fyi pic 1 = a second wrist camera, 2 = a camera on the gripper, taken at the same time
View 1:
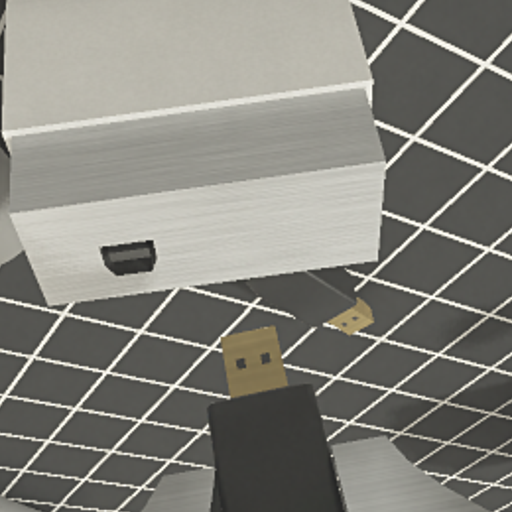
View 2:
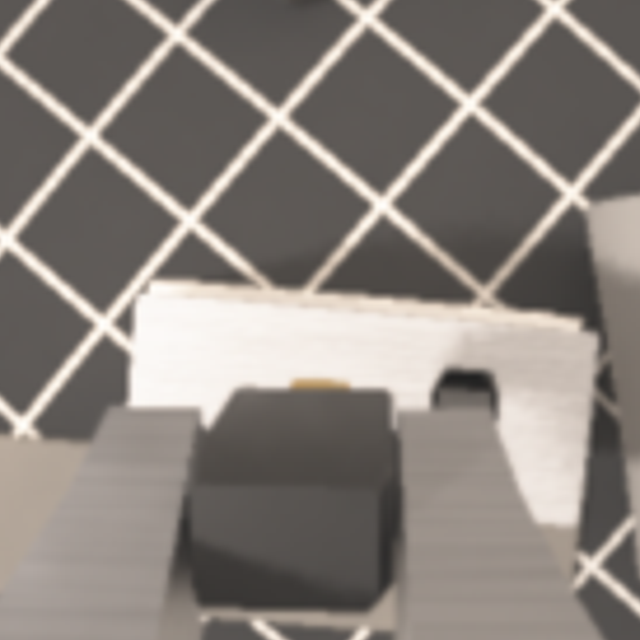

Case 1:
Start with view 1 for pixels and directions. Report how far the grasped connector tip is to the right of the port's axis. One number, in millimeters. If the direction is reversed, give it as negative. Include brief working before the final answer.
Leading end at x=251, y=345, port at x=130, y=258
Gap along the axis ≈ 19.9 mm
Pushed straight in, it lands at x=235, y=241
Its miss has a component of 106.8 px to the right
Scale that way ≈ 6.3 px/mm
Offset = 106.8 / 6.3 = 17.0 mm
Final answer: 17.0
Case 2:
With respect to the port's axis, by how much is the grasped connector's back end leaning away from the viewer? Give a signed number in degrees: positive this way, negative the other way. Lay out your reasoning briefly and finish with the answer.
If it were straight, the grasped connector would be seen about 57° from end-on
It's seen about 51° from end-on
Its back end leans 57 - 51 = 6° toward the viewer, so its leading end points away from the viewer
Final answer: -6
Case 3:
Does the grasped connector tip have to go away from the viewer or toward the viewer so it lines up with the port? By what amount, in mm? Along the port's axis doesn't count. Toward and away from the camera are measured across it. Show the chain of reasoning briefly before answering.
Leading end at x=251, y=345, port at x=130, y=258
Gap along the axis ≈ 19.9 mm
Pushed straight in, it lands at x=235, y=241
Its miss has a component of 6.8 px toward the viewer
Scale that way ≈ 4.0 px/mm
Offset = 6.8 / 4.0 = 1.7 mm
Final answer: 1.7 mm away
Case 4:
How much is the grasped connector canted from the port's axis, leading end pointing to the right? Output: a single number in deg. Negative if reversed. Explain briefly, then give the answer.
Leading end at x=251, y=345
20 mm back along its center line: x=273, y=461
If it were straight, that would be at x=269, y=469
The difference has a component of 3.9 px to the right
At about 7.48 px/mm, that's 3.9 / 7.48 = 0.5 mm
Its back end leans asin(0.5 / 20) = 1° that way, so its leading end points to the left
Final answer: -1
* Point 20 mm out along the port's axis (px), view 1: x=137, y=364
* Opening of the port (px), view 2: x=465, y=400
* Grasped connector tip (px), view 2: x=320, y=414
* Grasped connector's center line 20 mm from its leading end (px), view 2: x=306, y=466
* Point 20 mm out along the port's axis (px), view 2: x=487, y=421
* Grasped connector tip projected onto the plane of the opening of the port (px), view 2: x=323, y=394
